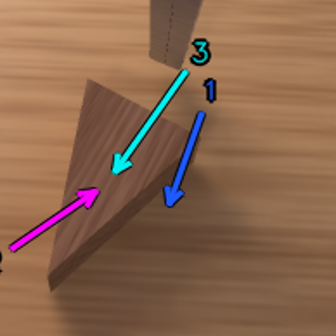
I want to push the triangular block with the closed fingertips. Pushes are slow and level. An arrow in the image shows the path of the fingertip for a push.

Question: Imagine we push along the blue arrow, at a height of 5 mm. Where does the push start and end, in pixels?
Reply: From (201, 114) to (169, 203)

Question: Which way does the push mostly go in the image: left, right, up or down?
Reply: down

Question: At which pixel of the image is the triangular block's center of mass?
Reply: (113, 168)

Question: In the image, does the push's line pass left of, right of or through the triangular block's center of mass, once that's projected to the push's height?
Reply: Right of it

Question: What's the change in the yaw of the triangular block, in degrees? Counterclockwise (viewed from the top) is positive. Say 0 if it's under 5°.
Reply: -32
